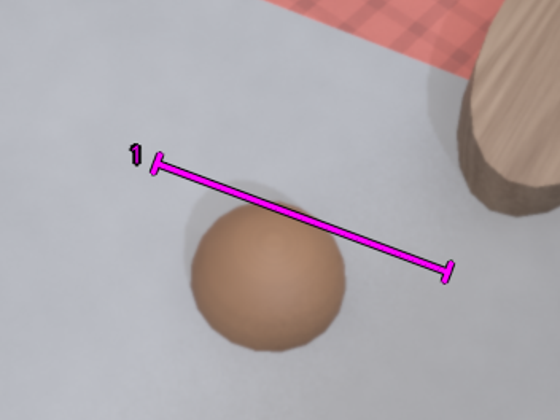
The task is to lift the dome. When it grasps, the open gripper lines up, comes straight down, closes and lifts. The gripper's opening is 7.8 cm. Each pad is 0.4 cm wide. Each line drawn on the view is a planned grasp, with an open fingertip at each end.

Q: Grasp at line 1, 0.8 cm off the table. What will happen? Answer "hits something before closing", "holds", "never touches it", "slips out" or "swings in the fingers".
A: slips out
